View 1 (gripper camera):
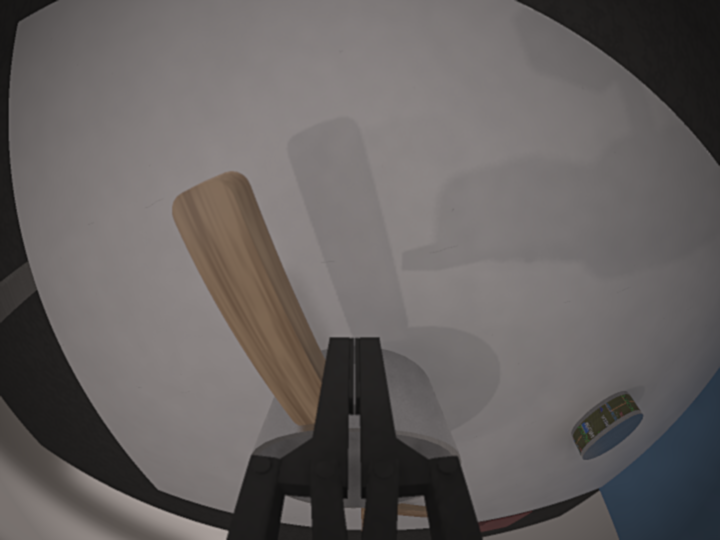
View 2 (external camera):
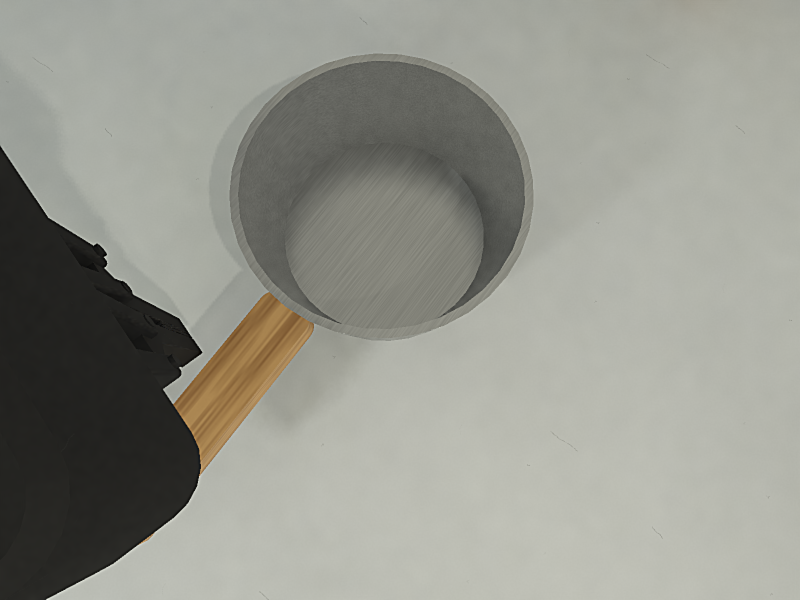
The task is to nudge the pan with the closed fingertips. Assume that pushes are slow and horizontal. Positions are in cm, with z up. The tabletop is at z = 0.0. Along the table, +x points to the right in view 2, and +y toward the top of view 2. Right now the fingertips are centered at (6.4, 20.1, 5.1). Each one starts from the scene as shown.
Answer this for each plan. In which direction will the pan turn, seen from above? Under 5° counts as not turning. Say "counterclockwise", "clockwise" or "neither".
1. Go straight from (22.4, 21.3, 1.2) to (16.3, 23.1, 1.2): clockwise
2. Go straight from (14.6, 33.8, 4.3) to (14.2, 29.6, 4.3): neither
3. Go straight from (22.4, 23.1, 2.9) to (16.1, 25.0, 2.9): neither
